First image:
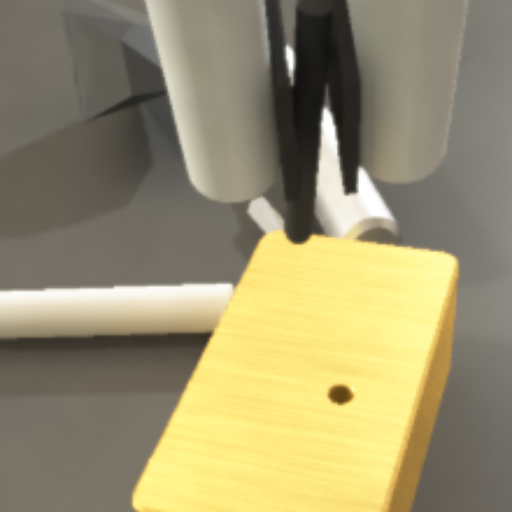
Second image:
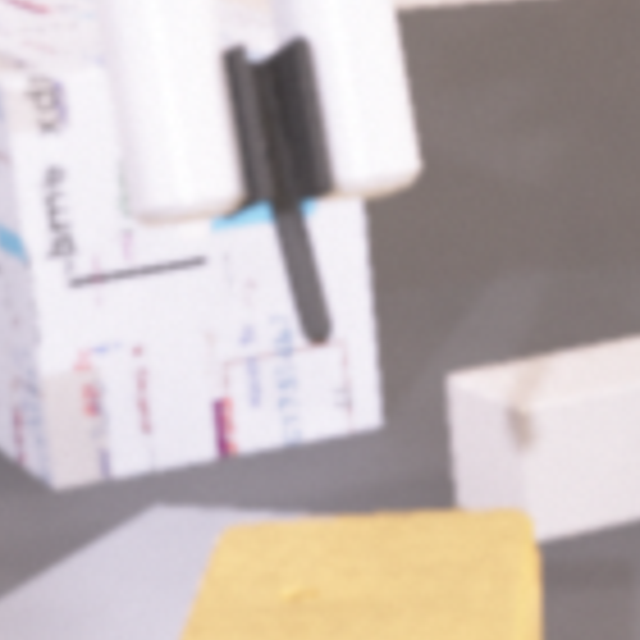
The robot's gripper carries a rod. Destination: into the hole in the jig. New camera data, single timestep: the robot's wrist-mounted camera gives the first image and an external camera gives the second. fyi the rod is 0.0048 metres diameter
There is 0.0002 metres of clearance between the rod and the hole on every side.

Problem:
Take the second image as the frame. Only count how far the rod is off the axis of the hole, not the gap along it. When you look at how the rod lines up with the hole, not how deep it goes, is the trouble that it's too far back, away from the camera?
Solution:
No
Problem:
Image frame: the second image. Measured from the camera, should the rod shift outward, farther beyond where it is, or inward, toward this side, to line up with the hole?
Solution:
Outward
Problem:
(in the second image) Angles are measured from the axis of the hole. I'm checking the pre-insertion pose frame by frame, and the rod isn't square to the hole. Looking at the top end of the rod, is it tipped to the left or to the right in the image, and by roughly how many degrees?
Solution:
To the left, about 9°
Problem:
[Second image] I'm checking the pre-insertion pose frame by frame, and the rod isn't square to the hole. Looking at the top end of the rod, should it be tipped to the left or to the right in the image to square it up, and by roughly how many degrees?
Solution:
To the right, about 9°
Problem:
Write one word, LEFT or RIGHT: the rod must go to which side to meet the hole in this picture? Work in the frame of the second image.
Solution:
LEFT
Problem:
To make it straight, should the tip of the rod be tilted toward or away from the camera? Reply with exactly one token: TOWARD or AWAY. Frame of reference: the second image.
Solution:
AWAY
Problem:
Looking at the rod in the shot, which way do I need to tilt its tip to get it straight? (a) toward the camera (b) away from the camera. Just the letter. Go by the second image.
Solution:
b
